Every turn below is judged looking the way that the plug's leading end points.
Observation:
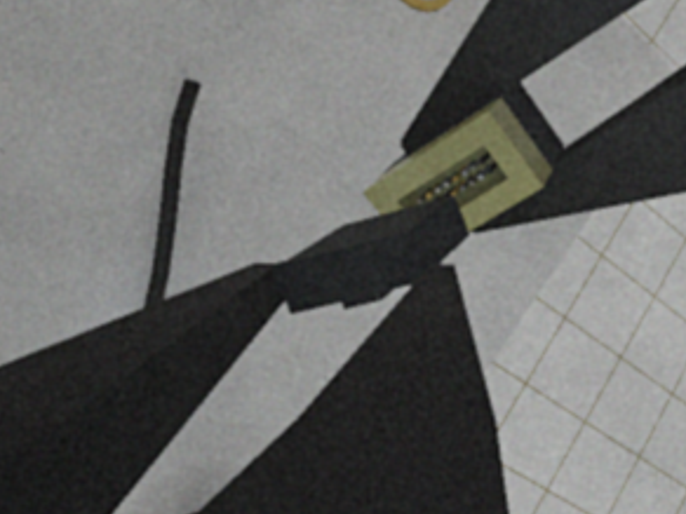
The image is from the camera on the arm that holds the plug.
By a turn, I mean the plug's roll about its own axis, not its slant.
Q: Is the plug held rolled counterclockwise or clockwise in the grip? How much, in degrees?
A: 15.4 degrees counterclockwise
